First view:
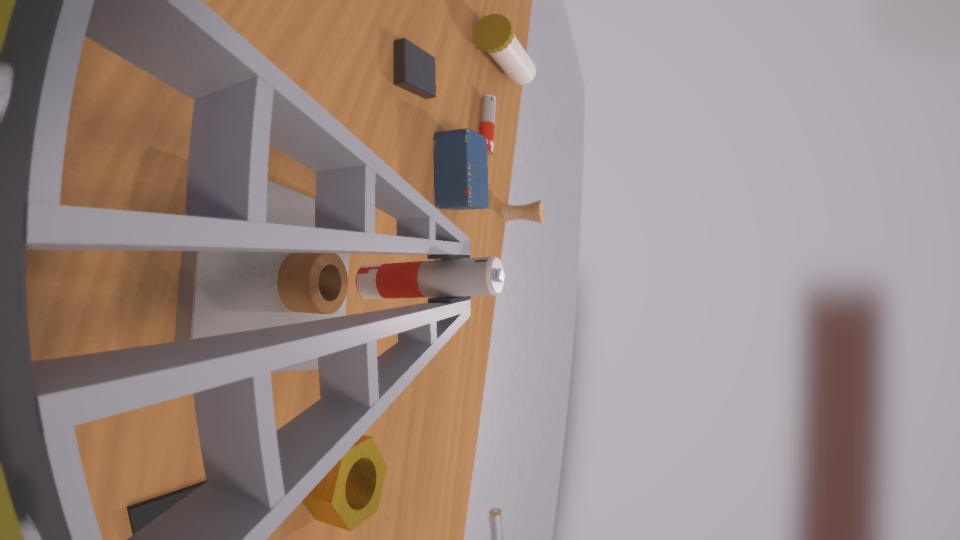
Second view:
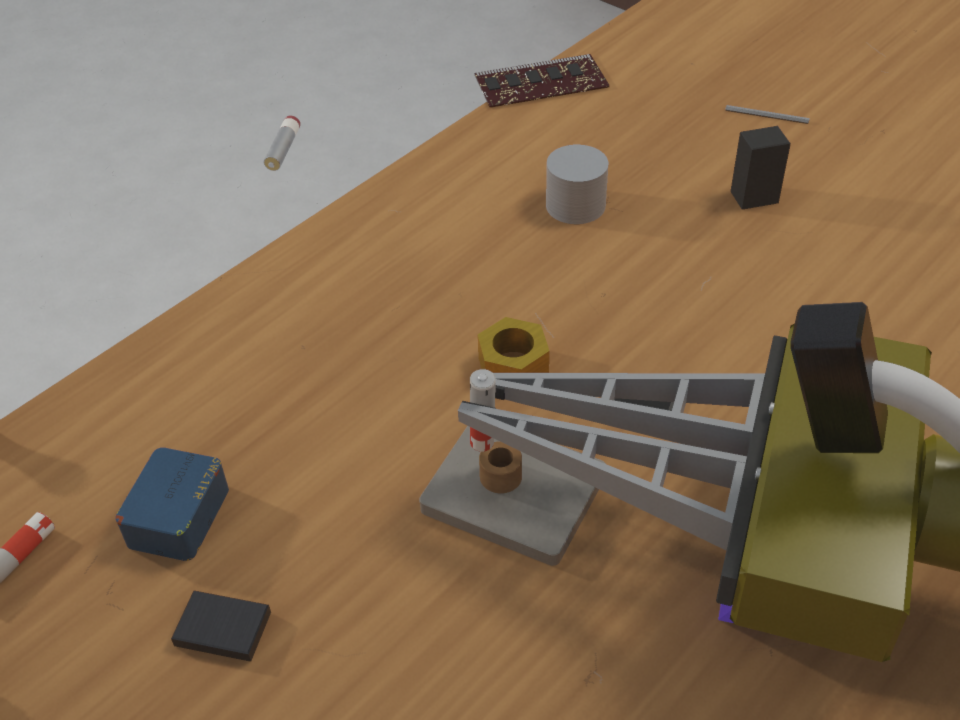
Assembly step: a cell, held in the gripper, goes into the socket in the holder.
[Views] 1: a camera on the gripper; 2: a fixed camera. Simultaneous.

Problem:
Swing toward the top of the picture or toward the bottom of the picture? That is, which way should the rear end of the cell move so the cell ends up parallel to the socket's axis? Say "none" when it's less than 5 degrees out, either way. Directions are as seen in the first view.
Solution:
none
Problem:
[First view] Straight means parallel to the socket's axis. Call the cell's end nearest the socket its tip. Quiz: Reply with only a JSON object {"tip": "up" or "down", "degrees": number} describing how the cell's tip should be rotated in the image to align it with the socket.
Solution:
{"tip": "up", "degrees": 3}
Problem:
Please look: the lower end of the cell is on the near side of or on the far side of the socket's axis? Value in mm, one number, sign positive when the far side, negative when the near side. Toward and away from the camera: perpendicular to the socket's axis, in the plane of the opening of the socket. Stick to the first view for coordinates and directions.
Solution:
8.5
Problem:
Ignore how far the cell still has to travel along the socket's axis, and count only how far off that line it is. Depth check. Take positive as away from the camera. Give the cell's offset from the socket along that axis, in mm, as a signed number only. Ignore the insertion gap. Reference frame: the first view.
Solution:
+8.5
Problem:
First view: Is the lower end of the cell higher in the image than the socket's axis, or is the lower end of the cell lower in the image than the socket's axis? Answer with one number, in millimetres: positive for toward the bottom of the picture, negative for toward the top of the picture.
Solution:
-0.4
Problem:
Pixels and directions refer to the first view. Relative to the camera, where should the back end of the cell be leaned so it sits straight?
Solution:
Away from the camera
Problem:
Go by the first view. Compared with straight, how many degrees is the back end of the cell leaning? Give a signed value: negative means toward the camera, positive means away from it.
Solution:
-3°
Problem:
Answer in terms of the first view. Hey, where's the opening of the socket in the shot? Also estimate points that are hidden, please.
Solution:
(330, 282)
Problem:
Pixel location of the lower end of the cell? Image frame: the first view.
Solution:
(365, 282)
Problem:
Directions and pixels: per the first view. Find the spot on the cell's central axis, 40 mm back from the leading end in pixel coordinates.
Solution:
(483, 276)
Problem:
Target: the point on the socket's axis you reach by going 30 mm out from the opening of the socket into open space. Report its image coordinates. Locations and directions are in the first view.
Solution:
(417, 284)
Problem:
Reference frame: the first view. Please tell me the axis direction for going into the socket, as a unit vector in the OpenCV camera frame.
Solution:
[-0.94, 0.00, 0.34]
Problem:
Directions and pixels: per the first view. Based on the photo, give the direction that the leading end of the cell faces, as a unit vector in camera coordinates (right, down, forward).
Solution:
[-0.92, 0.05, 0.39]
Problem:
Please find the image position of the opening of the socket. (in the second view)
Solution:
(500, 457)
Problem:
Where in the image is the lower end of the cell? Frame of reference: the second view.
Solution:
(481, 442)
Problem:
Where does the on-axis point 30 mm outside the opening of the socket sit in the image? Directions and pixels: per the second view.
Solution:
(499, 412)
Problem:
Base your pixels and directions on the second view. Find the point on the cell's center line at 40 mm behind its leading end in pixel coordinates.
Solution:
(482, 384)
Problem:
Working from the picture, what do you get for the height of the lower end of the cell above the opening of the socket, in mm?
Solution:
7.2 mm
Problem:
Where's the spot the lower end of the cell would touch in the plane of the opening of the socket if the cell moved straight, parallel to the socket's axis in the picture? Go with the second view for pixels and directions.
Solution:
(482, 452)
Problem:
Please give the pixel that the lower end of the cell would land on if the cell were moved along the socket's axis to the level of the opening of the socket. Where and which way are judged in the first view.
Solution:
(346, 281)
